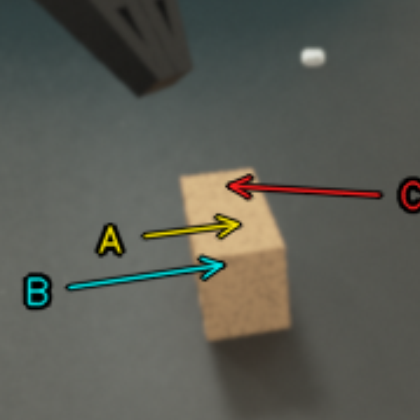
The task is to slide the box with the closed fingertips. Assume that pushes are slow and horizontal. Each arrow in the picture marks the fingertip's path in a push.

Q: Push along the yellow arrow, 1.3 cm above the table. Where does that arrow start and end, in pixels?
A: From (144, 236) to (237, 224)

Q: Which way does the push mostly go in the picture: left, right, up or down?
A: right

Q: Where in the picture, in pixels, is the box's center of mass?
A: (231, 247)

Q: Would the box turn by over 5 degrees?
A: Yes
